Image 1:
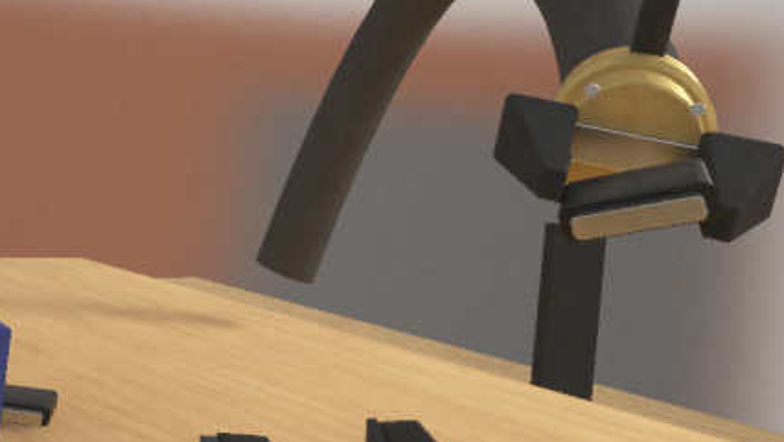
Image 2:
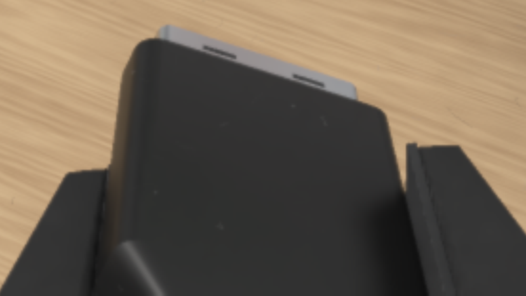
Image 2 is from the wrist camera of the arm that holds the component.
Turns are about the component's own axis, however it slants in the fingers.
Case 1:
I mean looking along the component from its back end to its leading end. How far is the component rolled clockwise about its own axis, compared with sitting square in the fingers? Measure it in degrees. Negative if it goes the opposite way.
26.7

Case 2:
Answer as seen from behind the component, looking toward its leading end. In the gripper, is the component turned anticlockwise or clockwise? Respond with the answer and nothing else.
clockwise

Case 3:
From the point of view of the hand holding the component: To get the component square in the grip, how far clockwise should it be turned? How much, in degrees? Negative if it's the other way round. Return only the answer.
-26.7

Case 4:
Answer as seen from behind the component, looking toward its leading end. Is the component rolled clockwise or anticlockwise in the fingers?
clockwise
